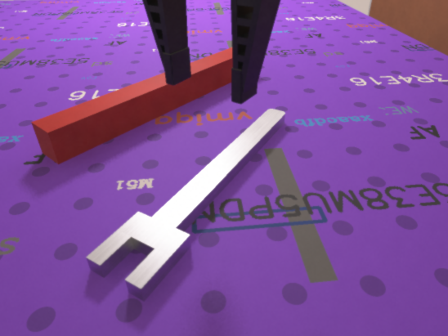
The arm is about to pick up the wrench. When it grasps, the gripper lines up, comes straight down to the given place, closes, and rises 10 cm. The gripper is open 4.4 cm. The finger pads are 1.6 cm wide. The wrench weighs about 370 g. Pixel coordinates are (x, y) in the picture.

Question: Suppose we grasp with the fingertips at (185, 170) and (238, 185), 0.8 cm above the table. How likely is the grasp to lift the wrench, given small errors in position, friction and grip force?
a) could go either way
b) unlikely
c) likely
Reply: a
